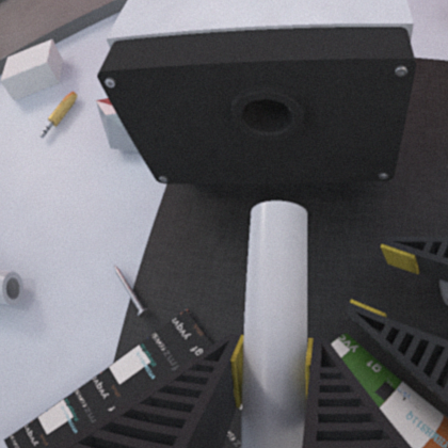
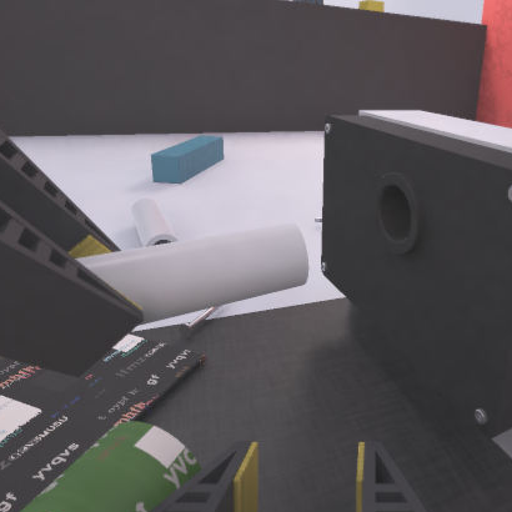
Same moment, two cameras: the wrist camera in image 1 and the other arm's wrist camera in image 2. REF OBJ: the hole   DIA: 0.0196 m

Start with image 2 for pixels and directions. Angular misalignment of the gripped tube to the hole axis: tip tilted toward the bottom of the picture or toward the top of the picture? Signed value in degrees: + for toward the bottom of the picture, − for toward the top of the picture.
-2
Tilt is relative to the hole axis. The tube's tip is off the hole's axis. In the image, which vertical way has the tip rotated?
Up
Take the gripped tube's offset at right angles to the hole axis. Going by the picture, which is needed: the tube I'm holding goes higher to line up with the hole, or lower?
higher
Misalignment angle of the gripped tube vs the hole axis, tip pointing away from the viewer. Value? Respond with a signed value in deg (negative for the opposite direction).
-1
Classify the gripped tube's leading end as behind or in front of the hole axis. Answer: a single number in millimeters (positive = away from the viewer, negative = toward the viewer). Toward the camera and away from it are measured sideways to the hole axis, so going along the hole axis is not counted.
-3.1
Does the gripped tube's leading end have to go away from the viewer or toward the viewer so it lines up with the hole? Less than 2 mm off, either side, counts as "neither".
Away
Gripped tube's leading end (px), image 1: (279, 213)
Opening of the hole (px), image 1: (267, 118)
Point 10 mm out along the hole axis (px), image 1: (265, 138)
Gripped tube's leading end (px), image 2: (296, 253)
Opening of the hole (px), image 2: (393, 214)
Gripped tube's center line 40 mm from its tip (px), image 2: (148, 284)
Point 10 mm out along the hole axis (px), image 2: (368, 217)
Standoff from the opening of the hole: 38.3 mm
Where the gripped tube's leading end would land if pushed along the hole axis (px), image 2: (401, 235)
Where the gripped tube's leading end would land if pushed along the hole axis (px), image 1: (283, 127)
